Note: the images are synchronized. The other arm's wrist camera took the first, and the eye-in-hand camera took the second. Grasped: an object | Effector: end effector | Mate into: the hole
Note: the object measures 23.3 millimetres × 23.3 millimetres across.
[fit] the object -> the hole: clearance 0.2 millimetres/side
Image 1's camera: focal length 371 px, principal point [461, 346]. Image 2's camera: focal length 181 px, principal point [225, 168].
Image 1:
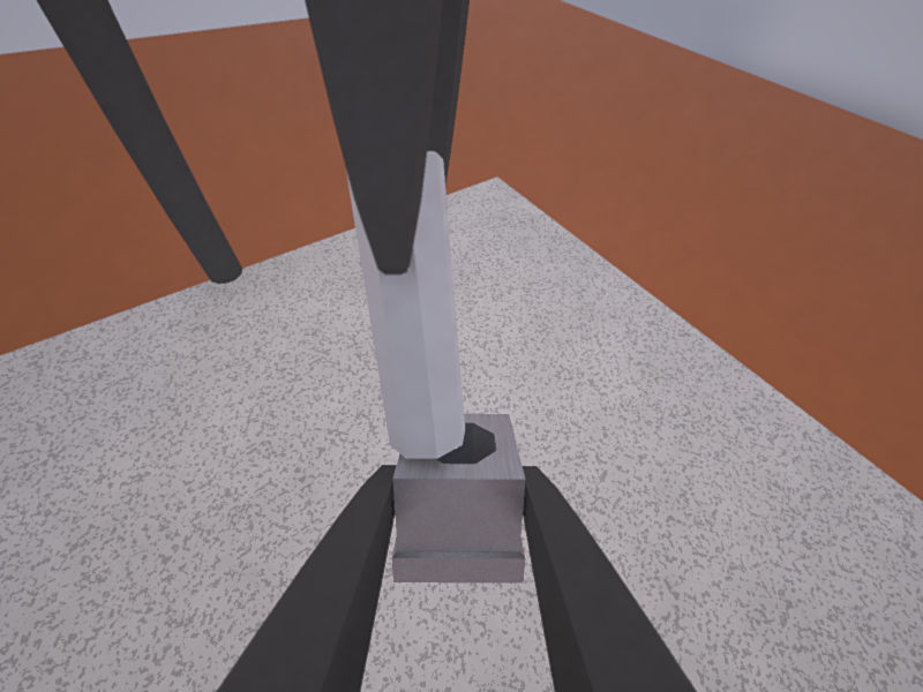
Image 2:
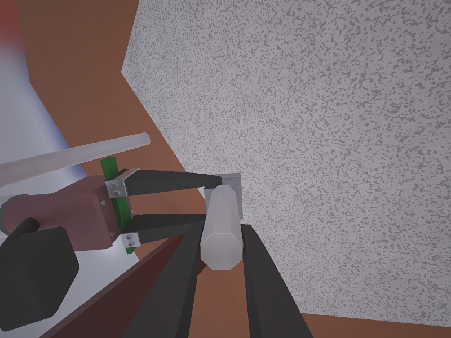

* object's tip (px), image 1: [428, 437]
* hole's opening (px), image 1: [459, 441]
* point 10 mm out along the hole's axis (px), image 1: [459, 414]
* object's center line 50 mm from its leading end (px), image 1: [410, 286]
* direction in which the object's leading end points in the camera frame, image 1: [0.07, 0.95, 0.32]
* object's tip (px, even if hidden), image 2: [223, 196]
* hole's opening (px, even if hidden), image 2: [224, 204]
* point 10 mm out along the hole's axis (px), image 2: [223, 209]
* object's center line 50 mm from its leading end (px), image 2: [222, 221]
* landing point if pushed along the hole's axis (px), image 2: [223, 195]
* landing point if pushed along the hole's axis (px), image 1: [428, 440]

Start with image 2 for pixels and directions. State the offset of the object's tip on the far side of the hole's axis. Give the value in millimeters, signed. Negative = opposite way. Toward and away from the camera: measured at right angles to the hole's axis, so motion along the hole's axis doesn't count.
-10.1

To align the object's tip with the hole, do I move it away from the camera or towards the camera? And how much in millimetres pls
away, 10.1 mm

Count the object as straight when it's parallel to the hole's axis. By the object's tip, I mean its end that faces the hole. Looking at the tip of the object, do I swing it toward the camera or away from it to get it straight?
Toward
